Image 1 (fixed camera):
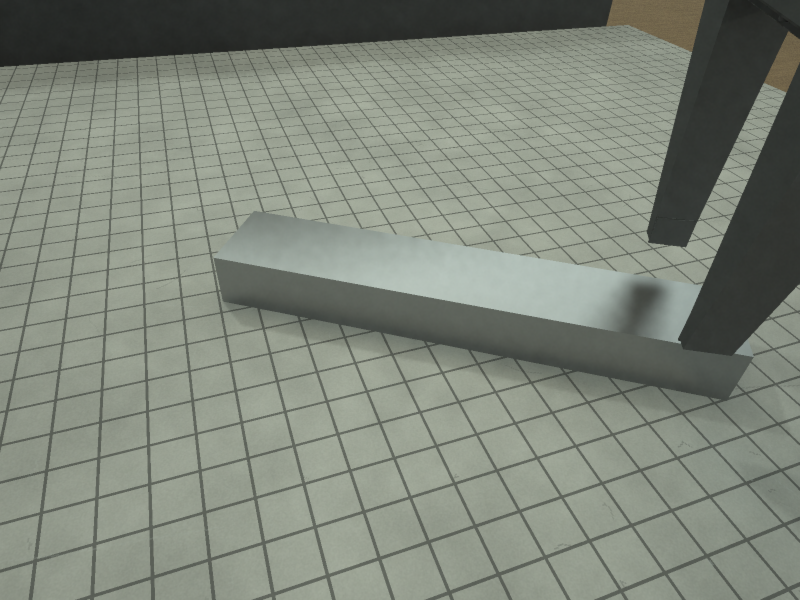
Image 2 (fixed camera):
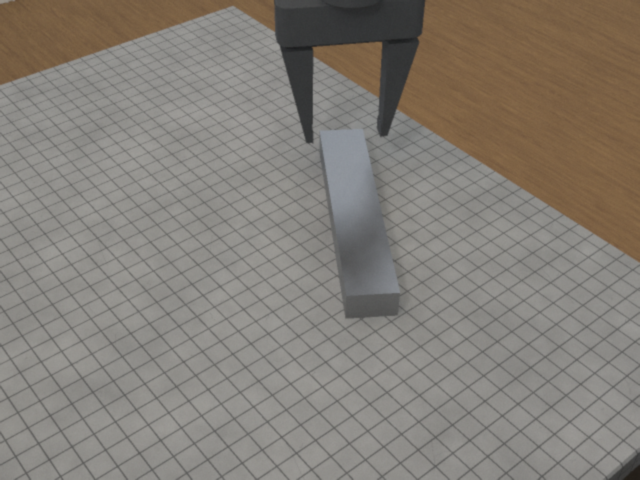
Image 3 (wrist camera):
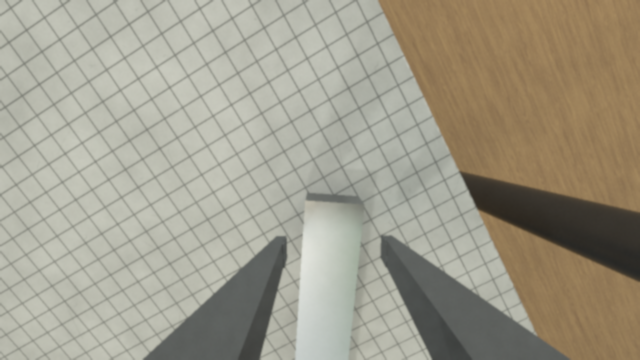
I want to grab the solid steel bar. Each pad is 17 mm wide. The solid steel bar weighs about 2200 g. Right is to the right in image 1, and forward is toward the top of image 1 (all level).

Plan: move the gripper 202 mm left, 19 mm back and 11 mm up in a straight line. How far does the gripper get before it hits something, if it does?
All the way
